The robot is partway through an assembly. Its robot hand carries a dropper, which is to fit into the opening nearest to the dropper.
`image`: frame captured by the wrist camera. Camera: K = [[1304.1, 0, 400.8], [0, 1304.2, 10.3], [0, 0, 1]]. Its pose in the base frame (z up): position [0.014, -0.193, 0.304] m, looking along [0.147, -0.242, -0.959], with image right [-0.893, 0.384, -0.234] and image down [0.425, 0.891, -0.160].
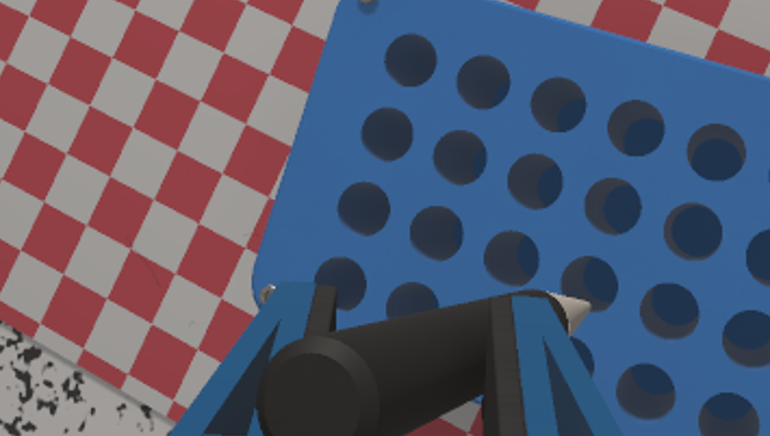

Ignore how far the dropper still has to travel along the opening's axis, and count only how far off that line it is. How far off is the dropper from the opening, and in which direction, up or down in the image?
1.8 mm down
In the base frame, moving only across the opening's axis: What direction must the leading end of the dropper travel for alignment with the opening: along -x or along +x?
+x
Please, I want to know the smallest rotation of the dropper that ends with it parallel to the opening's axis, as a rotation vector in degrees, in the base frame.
[-1, -3, 0]
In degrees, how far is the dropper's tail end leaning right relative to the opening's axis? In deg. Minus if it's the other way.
-3.1
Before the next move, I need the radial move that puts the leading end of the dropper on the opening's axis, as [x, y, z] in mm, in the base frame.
[1.8, -2.7, 0.0]
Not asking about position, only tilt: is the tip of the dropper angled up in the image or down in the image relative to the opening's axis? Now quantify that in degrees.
0.1° down
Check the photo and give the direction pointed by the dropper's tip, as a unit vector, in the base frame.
[-0.05, 0.02, -1.00]
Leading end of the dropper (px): x=585, y=306
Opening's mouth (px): x=589, y=285
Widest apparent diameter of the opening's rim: 59 px
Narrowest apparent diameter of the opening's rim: 57 px
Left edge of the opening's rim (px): x=560, y=284
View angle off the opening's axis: 6.0°
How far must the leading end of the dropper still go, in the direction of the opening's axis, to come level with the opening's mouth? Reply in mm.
Can't tell exactly when looking along the axis: about 14 to 39 mm. A look from the side would settle it.
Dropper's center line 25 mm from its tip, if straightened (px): x=566, y=317
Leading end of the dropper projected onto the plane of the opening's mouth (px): x=604, y=295
